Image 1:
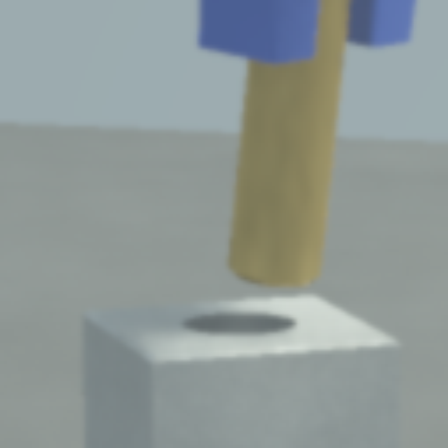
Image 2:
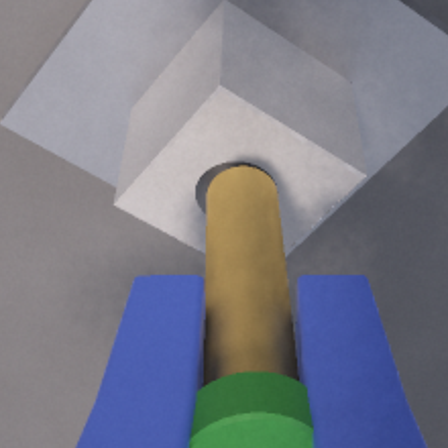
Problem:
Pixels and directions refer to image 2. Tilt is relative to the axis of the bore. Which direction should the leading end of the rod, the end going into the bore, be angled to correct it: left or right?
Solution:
right
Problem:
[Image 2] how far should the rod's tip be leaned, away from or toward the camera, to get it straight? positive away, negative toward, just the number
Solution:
-9°
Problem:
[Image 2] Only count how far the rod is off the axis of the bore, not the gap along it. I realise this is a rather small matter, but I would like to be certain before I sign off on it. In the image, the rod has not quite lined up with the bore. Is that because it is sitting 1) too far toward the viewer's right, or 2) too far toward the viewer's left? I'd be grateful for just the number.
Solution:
1
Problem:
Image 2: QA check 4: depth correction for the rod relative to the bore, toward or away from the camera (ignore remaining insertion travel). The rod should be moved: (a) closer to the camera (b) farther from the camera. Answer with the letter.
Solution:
b
